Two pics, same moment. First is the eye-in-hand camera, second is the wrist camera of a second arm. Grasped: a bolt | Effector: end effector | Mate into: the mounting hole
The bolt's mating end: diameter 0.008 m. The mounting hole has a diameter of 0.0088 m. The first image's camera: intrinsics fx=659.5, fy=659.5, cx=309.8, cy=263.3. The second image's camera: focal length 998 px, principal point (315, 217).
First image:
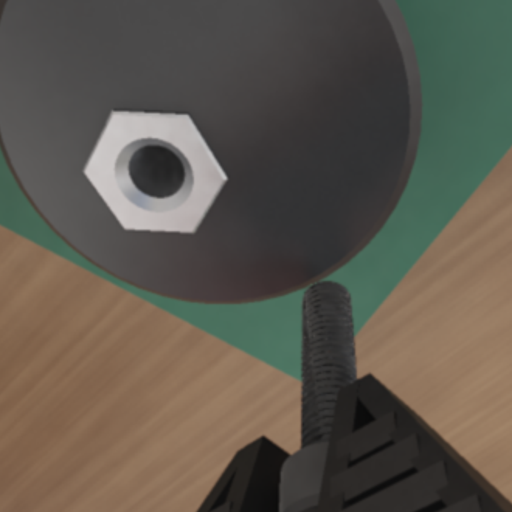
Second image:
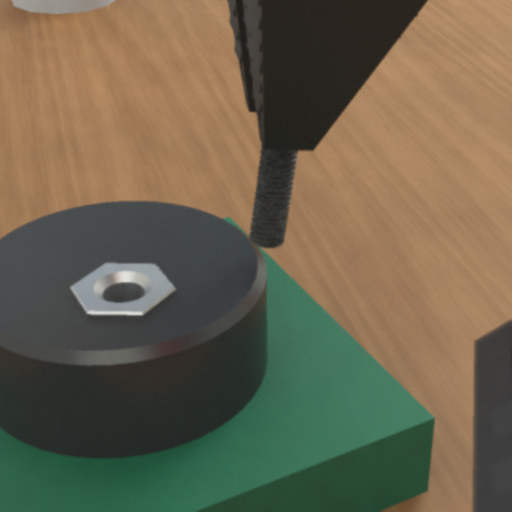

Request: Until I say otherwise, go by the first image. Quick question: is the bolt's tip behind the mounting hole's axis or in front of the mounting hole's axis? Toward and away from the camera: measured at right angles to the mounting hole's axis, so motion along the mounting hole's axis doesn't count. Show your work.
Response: The first image: tip at (326, 298), mounting hole at (154, 176)
The second image: tip at (266, 239), mounting hole at (123, 286)
Let g be the gap along the axis, d the offset away from the first image's camera, and s the offset to the right in the first image
s ≈ 30.9 mm
In the first image it looks 1.4 mm out along the axis: 0.44 g + 0.85 d - 0.3 s = 1.4
In the second image it looks 7.2 mm out along the axis: 0.84 g - 0.45 d + 0.3 s = 7.2
Solving: g = 3.3 mm, d = 10.8 mm
Answer: Behind

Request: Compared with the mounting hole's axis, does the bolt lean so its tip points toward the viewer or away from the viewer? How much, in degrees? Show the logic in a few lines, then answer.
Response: If it were straight, the bolt would be seen about 32° from end-on
It's seen about 39° from end-on
Its tail end leans 39 - 32 = 7° away from the viewer, so its tip points toward the viewer
Answer: Toward, 7 degrees
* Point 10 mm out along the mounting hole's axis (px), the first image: (136, 202)
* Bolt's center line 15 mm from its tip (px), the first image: (328, 365)
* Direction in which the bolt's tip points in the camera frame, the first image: [0.00, -0.59, 0.81]
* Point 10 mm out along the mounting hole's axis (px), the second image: (119, 245)
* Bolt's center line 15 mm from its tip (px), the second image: (275, 180)
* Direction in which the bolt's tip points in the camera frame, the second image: [-0.15, 0.85, 0.50]
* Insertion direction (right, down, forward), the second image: [-0.02, 0.88, 0.48]
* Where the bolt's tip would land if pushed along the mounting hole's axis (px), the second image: (266, 253)
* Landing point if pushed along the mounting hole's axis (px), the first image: (326, 287)

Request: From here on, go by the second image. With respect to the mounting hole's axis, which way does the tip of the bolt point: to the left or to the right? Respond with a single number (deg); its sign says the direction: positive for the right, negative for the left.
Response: -7
